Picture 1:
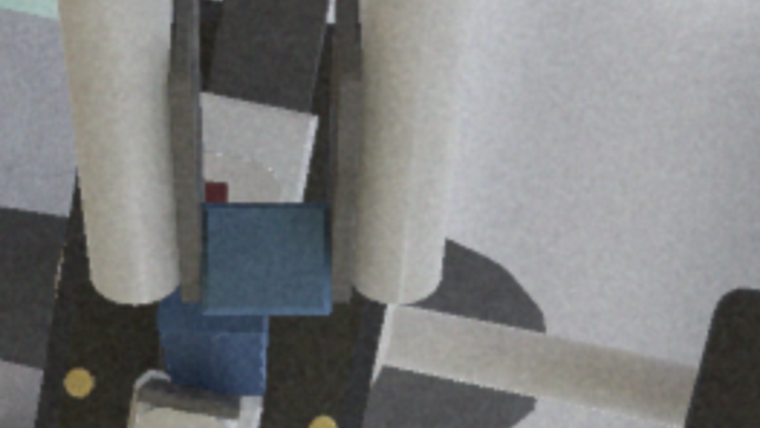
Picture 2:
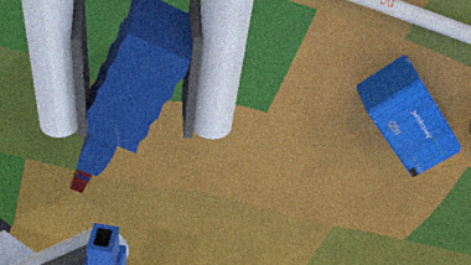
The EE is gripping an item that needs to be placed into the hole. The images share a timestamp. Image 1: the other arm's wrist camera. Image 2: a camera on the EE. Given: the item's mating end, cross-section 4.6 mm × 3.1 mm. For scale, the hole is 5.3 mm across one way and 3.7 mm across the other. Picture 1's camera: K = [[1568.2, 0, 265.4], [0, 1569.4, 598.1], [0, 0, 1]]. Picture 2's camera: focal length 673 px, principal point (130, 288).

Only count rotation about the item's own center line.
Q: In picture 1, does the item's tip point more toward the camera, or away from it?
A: Toward
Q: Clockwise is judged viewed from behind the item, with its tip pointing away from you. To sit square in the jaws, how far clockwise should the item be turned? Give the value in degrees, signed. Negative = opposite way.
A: -10
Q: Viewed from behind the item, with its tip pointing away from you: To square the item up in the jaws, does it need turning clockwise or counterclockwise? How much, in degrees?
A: Counterclockwise, 10 degrees
